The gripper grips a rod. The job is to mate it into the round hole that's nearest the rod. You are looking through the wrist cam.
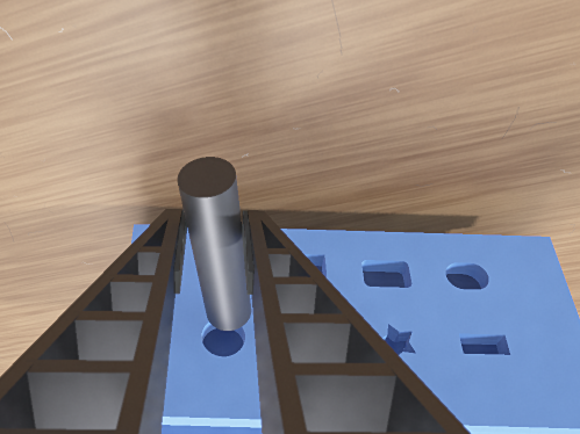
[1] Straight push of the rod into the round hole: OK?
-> Not yet. Tilt the rod's tail end 7.0° to the right and 4.5° nearer to the camera, pivoting on its tip. Shift the rod 1 mm to the left and 2 mm nearer to the camera. Then push it straight in.
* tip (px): [228, 311]
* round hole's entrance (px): [223, 336]
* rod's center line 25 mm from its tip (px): [219, 256]
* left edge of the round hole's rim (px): [201, 335]
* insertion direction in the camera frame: [-0.02, 0.58, 0.81]
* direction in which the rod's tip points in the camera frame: [0.10, 0.64, 0.76]
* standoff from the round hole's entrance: 13 mm
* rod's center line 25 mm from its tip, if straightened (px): [231, 263]
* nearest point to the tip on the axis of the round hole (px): [224, 316]
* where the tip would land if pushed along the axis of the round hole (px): [227, 331]
